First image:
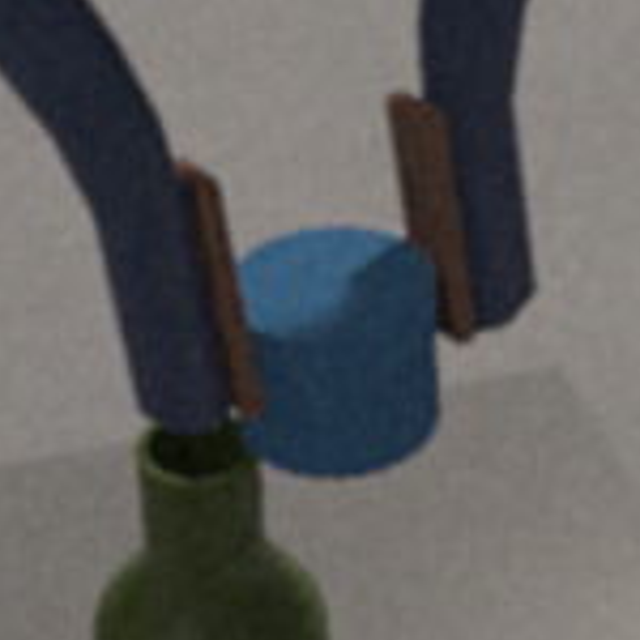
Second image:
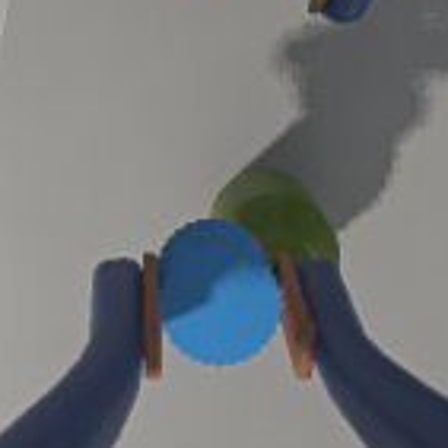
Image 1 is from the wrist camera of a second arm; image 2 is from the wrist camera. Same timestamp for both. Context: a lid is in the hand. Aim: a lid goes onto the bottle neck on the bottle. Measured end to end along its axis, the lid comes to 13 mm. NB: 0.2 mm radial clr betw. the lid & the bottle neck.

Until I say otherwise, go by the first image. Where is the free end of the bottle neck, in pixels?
(198, 445)

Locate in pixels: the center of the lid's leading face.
(340, 417)

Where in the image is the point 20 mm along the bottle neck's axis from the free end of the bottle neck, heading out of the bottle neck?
(183, 238)

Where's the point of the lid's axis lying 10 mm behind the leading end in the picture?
(330, 316)

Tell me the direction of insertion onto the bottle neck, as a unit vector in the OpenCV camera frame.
[0.02, 0.77, 0.64]

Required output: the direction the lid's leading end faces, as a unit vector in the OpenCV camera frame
[0.09, 0.78, 0.62]

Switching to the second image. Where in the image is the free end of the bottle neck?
(290, 290)

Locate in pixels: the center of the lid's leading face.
(211, 273)

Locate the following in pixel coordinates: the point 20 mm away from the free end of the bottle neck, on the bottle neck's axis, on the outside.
(308, 337)

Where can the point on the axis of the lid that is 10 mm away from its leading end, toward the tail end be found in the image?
(217, 297)

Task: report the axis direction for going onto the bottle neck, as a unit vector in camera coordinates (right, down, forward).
[0.06, 0.00, 1.00]

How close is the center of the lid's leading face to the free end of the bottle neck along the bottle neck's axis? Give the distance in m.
0.001 m

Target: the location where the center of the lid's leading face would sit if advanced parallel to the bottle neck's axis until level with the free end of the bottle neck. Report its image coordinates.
(211, 272)

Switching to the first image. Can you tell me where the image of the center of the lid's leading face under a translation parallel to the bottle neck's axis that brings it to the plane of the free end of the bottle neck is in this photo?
(340, 423)

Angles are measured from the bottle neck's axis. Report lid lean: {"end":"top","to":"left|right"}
{"end":"top","to":"left"}

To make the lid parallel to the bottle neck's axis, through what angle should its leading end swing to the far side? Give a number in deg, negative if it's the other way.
1.2

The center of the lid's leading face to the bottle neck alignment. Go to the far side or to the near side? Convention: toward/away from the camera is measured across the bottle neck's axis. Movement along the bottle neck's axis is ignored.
near side

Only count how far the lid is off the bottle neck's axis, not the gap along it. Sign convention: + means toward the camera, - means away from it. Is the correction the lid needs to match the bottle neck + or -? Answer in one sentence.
The correction is +.

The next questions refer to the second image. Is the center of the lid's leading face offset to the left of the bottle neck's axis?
yes

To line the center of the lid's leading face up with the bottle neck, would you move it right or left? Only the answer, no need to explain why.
right
